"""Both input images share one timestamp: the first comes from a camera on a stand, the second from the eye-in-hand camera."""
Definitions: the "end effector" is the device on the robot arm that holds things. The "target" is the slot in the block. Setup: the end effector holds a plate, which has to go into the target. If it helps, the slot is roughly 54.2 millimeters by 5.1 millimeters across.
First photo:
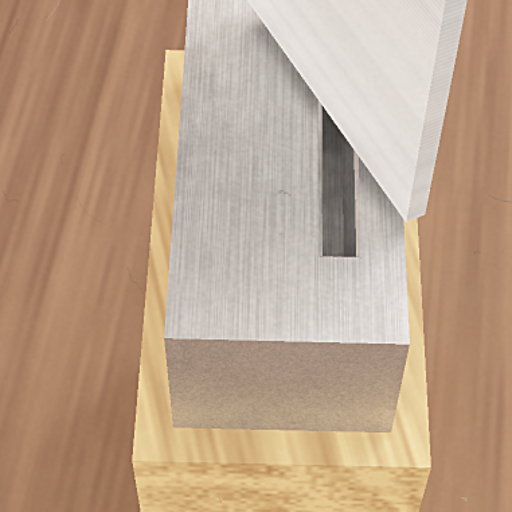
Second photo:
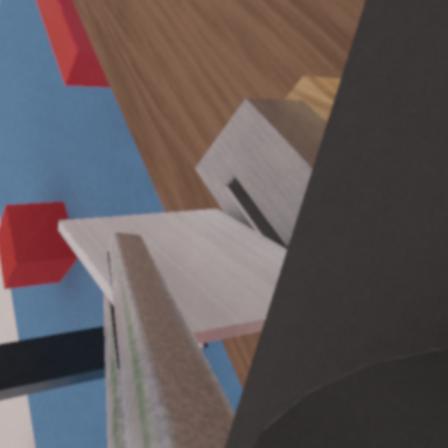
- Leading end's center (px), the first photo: (331, 102)
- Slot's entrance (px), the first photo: (337, 117)
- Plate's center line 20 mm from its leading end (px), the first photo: (339, 5)
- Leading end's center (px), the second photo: (277, 249)
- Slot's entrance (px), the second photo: (277, 247)
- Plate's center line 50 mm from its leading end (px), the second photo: (135, 266)
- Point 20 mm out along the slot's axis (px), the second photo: (226, 253)
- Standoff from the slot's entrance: 2.0 mm
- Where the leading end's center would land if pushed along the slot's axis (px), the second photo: (281, 248)
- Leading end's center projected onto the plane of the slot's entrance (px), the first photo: (330, 111)

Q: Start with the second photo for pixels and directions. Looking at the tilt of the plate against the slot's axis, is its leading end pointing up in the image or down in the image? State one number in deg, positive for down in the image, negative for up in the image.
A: 0

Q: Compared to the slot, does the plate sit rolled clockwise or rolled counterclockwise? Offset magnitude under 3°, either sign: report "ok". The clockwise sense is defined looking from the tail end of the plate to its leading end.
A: Counterclockwise

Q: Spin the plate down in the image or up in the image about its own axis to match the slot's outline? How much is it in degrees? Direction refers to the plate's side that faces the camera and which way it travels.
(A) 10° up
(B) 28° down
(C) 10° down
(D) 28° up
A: B

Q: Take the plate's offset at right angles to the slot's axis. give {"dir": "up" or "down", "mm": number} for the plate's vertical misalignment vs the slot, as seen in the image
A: {"dir": "down", "mm": 0.7}

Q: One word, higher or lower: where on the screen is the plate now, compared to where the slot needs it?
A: lower

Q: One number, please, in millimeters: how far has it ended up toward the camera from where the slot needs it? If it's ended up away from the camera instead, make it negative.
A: +1.5 mm

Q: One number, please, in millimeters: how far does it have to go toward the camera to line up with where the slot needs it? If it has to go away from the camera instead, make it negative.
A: -1.5 mm

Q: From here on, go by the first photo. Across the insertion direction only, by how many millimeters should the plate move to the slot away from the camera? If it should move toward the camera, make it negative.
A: -1.2 mm
